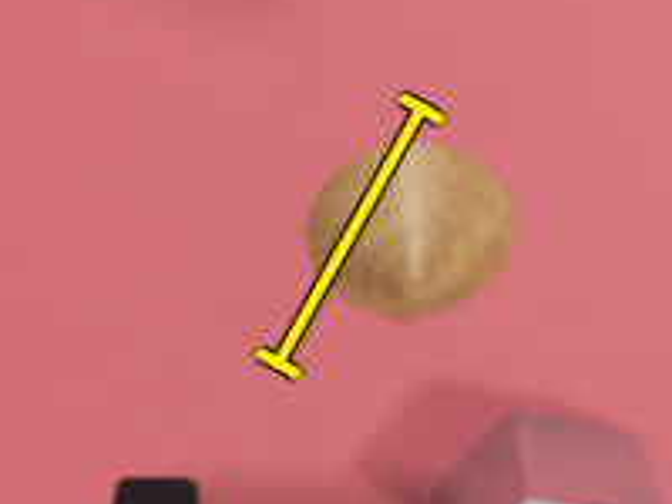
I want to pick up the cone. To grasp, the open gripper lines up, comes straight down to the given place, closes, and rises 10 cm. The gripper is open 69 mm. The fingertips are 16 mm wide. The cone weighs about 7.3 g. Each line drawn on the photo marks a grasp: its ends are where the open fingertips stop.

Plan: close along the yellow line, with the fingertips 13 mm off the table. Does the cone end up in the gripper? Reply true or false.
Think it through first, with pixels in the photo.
Open fingertips: (278, 363) and (421, 108)
Way in: clear.
The fingers overlap it by 2 mm from their tips.
They meet a corner or a slope.
That's too steep for friction to hold.
Answer: false
